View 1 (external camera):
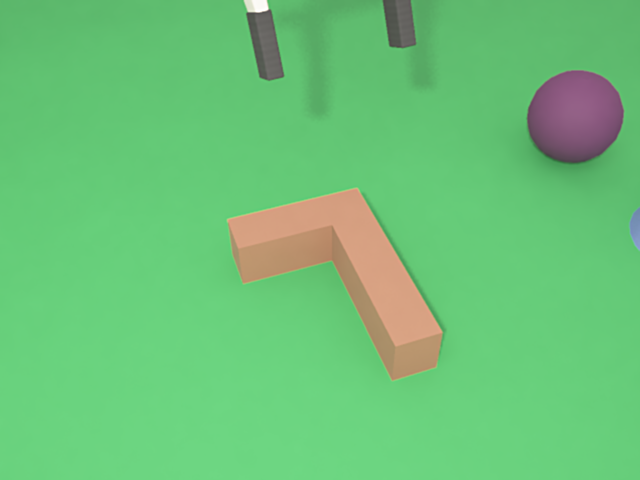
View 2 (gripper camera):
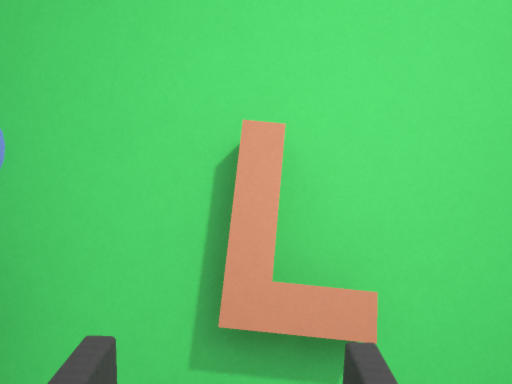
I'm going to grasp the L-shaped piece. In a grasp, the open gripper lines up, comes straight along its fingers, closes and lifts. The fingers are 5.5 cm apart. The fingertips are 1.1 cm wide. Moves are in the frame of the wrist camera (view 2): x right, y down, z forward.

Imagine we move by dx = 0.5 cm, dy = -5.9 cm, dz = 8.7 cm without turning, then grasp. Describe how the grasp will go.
The fingers miss it, and close on air.

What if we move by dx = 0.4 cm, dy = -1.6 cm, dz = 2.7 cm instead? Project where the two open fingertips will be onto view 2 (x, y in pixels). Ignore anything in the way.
[162, 272] and [336, 277]
